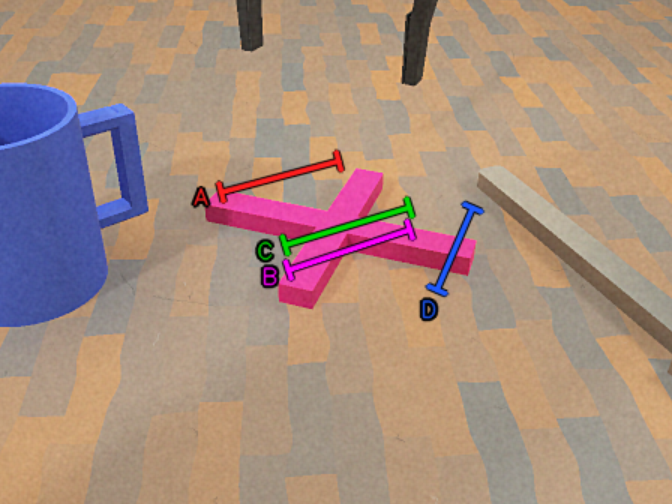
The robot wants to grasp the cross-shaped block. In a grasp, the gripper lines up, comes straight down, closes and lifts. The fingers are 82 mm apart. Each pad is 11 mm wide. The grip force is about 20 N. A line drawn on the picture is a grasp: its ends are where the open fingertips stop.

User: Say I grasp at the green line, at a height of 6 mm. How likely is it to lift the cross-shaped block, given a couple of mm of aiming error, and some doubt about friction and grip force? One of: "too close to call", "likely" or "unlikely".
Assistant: likely
